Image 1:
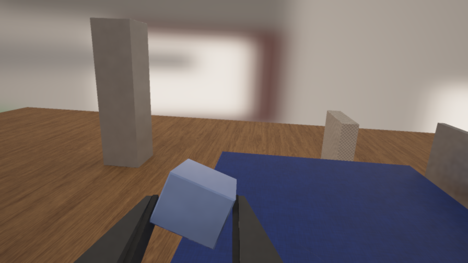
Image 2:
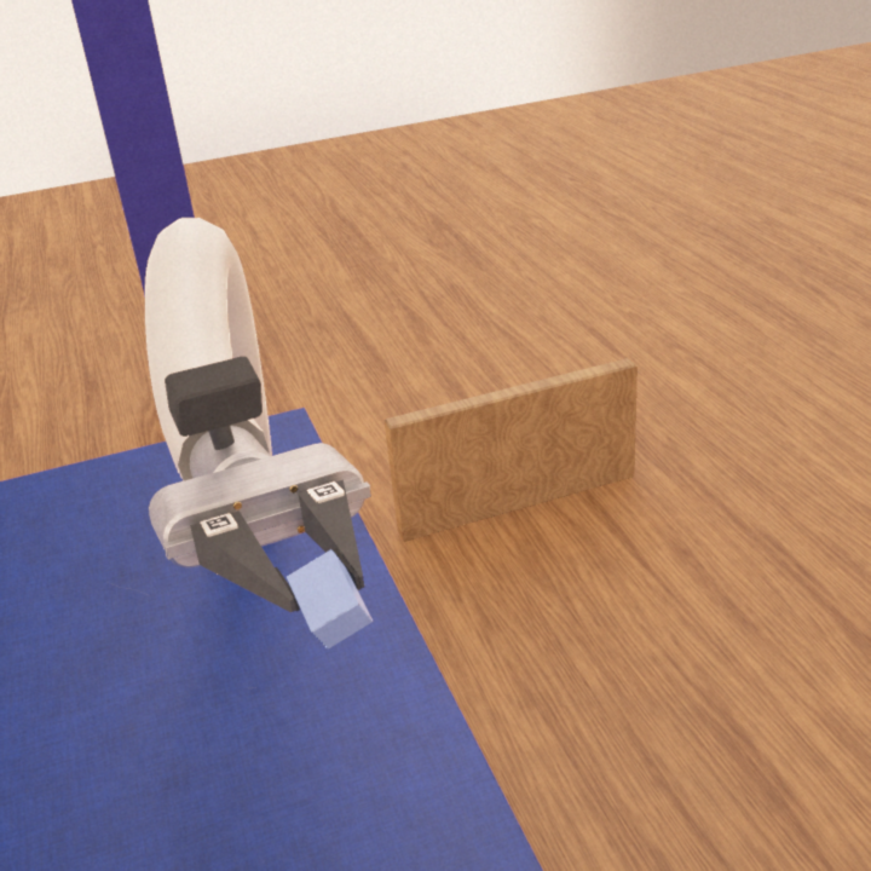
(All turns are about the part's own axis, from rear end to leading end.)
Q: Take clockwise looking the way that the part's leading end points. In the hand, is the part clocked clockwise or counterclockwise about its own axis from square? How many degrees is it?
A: Clockwise, 23°

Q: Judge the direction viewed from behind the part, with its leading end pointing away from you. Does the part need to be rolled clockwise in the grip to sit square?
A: No

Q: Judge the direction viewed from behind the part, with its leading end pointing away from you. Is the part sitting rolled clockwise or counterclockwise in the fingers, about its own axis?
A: Clockwise

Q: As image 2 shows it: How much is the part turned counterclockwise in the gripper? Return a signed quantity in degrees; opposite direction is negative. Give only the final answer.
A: +23
